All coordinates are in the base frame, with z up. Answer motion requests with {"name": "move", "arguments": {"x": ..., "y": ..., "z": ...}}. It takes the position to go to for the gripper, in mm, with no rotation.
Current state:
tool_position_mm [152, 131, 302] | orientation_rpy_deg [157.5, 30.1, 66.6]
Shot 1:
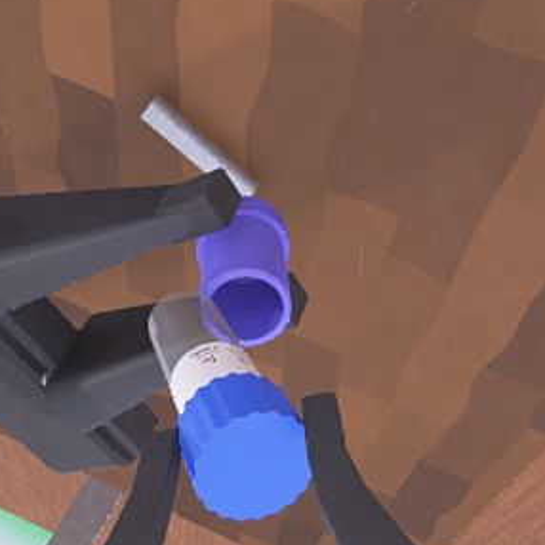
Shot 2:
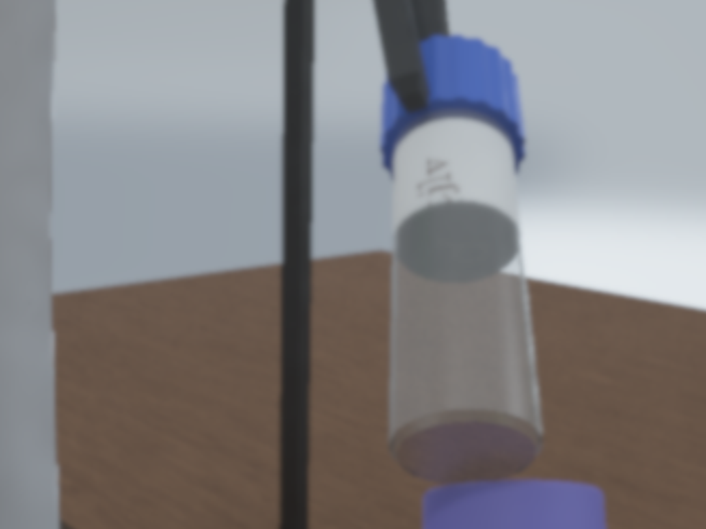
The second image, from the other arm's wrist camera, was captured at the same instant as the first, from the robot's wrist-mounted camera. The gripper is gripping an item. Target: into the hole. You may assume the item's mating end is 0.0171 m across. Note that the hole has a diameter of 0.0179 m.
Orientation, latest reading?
[157.5, 30.1, 66.6]
